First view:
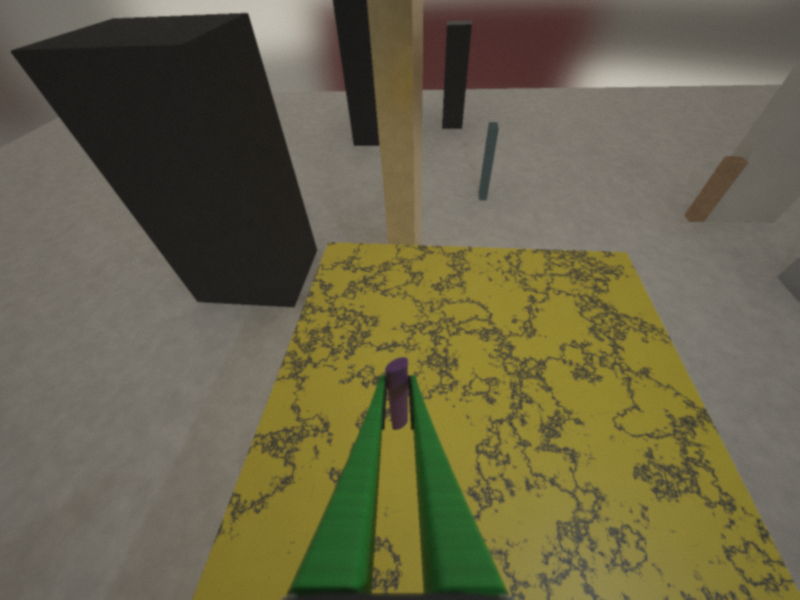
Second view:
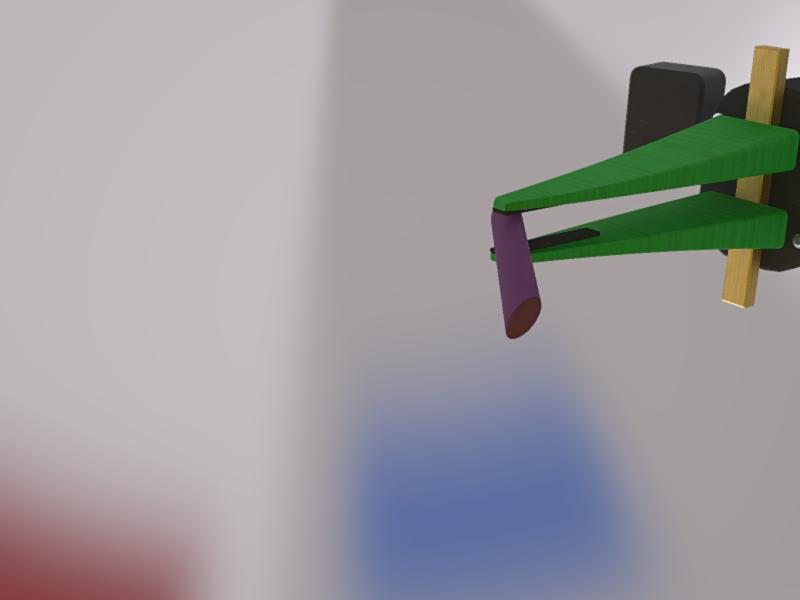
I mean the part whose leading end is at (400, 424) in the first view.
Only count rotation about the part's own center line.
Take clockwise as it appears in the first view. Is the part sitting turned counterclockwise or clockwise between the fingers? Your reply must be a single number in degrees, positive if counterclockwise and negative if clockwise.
31
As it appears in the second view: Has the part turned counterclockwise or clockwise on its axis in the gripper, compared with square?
clockwise
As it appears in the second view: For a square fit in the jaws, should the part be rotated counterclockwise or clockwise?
counterclockwise
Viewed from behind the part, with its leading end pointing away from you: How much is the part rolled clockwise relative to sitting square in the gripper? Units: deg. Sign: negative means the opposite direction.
-31
